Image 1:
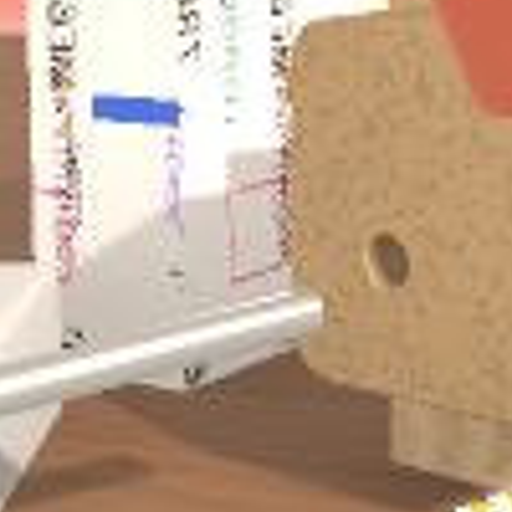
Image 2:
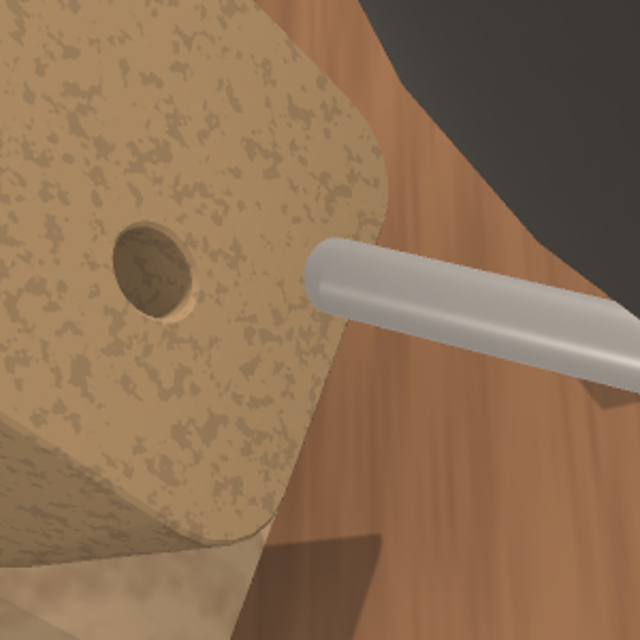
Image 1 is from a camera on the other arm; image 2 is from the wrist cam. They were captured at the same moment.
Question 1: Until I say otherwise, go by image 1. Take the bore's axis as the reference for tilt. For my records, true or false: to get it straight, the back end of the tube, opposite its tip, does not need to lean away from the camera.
True

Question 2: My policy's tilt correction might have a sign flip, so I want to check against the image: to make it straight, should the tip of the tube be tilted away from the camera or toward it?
The tip should be tilted away from the camera.

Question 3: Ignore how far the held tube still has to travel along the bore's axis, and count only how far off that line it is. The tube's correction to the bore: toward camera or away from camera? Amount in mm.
Toward camera, 1.4 mm.

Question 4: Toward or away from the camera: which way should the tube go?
Toward the camera

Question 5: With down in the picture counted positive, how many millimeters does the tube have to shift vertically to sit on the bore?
-4.0 mm
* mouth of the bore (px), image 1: (386, 262)
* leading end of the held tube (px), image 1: (311, 310)
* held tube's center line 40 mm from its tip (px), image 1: (59, 375)
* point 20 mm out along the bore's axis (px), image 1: (296, 285)
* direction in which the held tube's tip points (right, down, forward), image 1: [0.87, -0.15, 0.47]
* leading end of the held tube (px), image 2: (335, 276)
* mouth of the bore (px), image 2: (157, 272)
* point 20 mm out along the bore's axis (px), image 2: (331, 240)
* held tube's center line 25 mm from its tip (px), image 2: (551, 328)
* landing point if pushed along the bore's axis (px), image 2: (193, 300)
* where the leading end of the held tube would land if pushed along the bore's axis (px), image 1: (386, 289)
